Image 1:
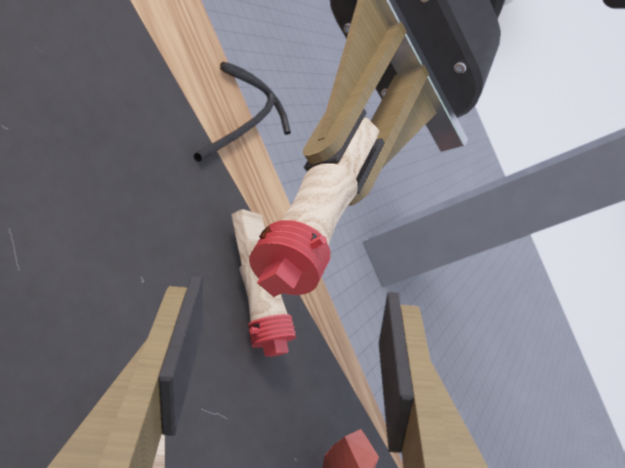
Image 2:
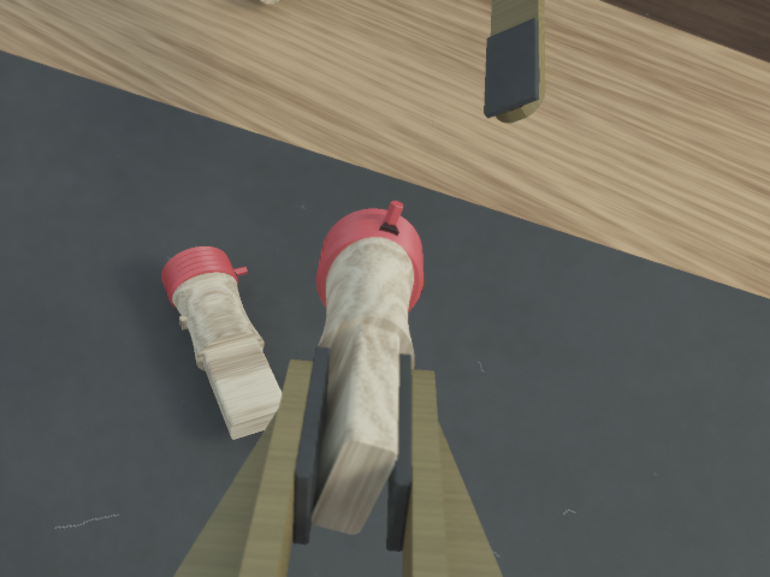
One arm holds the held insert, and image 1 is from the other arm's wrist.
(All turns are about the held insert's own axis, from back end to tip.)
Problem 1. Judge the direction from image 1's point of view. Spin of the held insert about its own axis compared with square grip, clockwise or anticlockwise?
anticlockwise
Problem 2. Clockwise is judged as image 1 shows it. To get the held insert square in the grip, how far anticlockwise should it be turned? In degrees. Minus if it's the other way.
-15
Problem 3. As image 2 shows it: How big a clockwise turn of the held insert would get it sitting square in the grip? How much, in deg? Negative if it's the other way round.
-15
